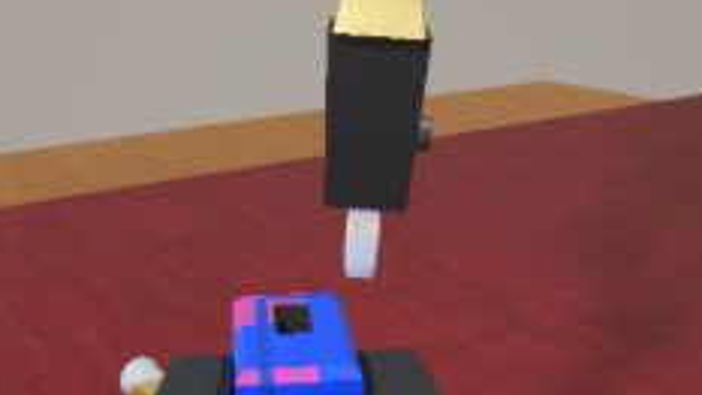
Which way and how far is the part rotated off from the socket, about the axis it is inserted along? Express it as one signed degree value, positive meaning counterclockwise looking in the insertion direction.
-7°

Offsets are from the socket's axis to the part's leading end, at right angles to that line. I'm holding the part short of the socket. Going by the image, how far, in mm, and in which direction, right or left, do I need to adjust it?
9 mm, left

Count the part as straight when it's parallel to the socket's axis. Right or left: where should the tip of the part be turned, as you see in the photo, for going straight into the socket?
right
